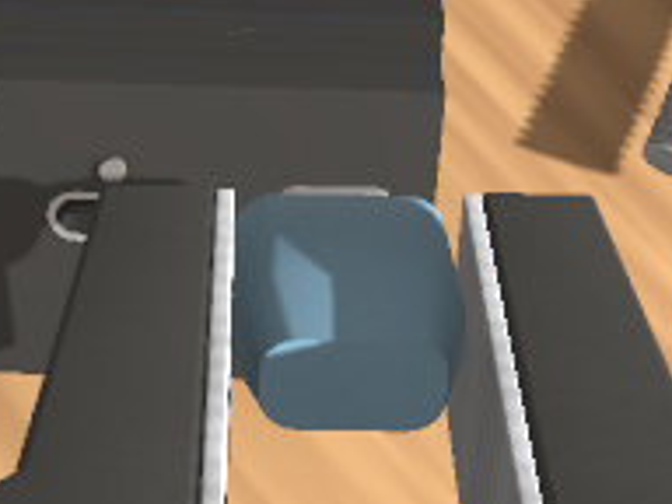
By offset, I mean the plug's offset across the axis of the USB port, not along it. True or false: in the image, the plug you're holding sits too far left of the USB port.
False
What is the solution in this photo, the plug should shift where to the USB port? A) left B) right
A
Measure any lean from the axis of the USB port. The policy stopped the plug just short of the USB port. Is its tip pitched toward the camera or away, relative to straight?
Its tip is pitched away from the camera.
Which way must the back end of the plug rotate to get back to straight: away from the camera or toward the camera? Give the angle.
Away from the camera, 7°
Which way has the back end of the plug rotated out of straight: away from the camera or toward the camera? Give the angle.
Toward the camera, 7°
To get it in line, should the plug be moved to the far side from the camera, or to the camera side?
To the far side from the camera, 7 mm.
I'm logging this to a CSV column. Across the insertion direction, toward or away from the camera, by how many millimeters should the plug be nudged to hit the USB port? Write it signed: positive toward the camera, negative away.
-7
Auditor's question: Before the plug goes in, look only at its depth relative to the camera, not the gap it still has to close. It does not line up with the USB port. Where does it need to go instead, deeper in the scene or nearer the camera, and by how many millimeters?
Deeper in the scene, 7 mm
